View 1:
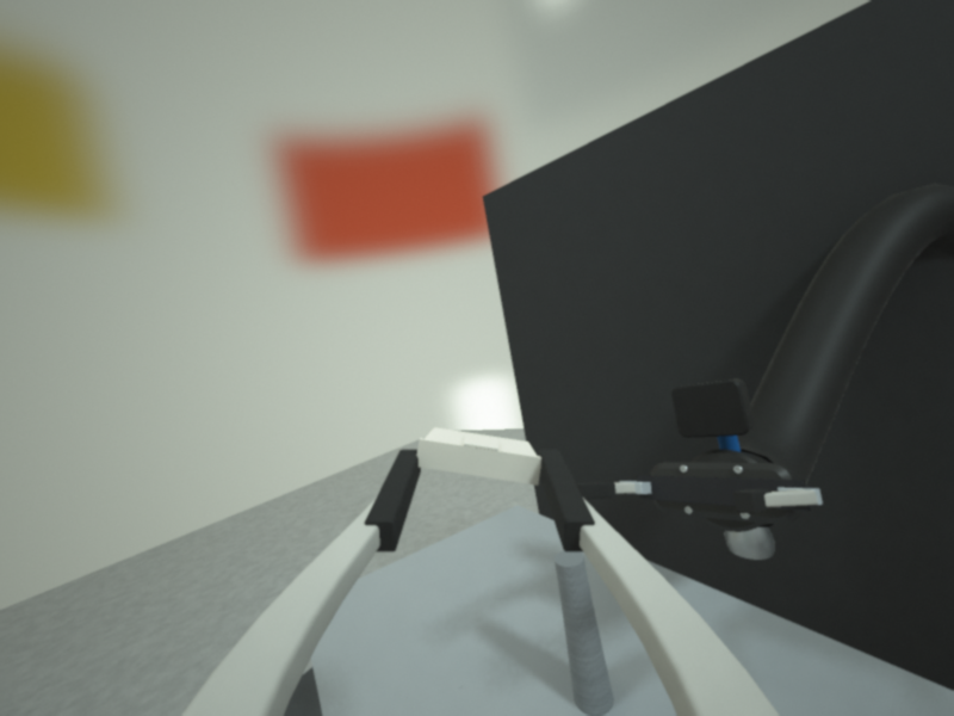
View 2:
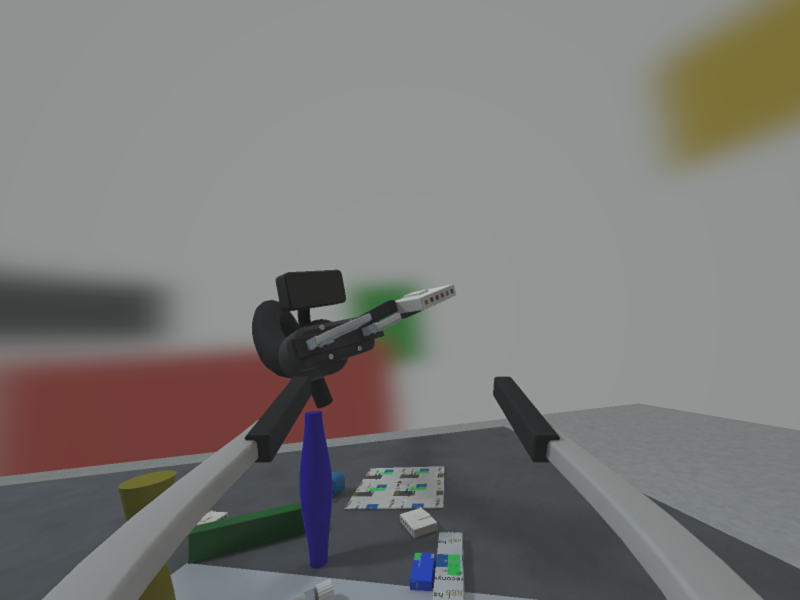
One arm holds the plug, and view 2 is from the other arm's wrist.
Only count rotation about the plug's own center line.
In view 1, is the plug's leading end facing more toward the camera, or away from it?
away
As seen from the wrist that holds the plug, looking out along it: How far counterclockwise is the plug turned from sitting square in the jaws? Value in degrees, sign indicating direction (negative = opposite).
-9
